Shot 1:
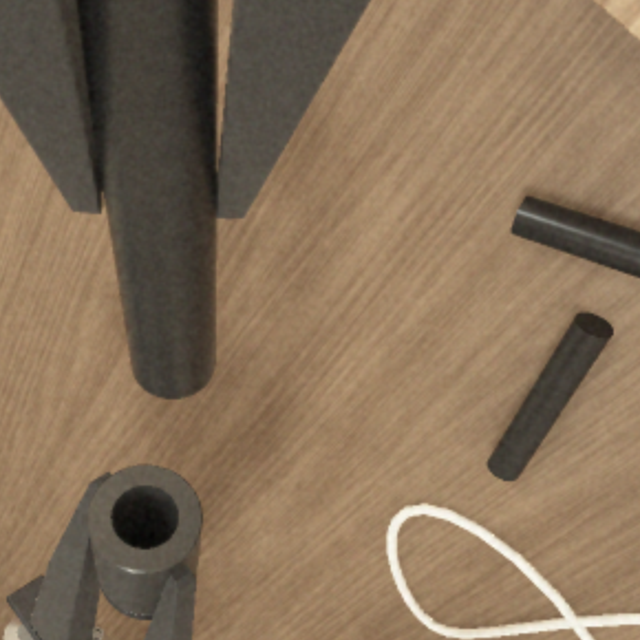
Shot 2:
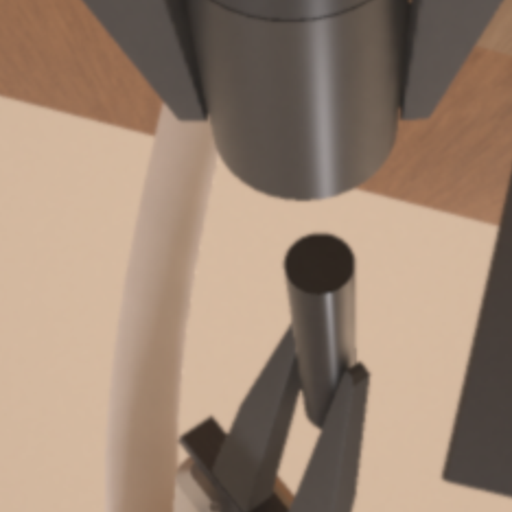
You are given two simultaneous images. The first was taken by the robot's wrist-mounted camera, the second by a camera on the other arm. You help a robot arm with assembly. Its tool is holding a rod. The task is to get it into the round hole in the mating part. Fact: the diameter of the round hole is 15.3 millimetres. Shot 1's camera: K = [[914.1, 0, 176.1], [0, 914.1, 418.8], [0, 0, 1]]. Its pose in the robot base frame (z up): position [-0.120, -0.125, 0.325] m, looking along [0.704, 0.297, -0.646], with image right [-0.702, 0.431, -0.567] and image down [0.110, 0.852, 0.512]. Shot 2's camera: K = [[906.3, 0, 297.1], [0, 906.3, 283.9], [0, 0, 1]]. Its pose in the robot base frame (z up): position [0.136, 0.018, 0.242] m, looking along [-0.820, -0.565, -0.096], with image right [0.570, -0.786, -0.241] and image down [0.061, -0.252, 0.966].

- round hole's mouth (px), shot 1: (144, 516)
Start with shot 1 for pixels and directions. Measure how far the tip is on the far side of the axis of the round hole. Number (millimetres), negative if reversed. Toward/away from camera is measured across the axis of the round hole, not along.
5.6
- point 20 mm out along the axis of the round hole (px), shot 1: (143, 481)
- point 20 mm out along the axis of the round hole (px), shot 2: (309, 198)
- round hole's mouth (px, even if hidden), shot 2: (305, 123)
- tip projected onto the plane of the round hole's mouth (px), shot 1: (171, 492)
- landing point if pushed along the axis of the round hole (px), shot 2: (312, 77)
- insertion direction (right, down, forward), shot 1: [-0.01, 0.46, 0.89]
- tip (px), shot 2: (319, 263)
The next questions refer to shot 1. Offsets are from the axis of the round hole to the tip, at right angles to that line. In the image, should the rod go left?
Yes
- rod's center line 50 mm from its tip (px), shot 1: (157, 154)
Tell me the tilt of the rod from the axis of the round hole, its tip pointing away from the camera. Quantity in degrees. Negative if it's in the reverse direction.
1
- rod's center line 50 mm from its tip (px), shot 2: (327, 364)
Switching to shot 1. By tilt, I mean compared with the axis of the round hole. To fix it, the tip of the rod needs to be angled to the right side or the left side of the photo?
It needs to be angled to the left side.
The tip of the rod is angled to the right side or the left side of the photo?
It is angled to the right side.
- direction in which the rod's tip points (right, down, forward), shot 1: [0.04, 0.45, 0.89]
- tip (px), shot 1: (173, 361)
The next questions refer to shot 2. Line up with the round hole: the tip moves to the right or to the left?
left
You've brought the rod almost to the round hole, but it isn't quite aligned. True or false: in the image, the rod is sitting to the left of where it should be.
False
